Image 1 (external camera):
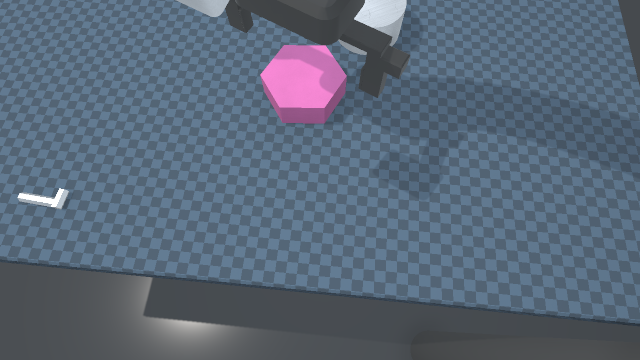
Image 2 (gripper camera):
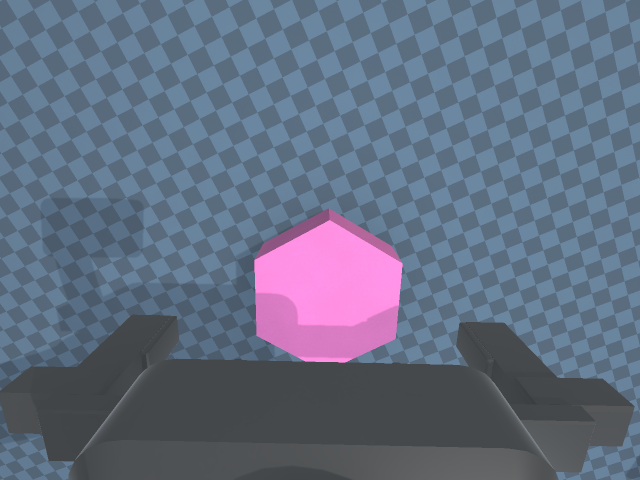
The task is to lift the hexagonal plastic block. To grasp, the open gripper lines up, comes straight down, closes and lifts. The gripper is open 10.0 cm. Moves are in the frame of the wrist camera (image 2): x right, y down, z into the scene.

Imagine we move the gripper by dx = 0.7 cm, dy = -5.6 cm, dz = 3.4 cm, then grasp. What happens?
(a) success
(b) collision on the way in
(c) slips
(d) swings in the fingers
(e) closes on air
e
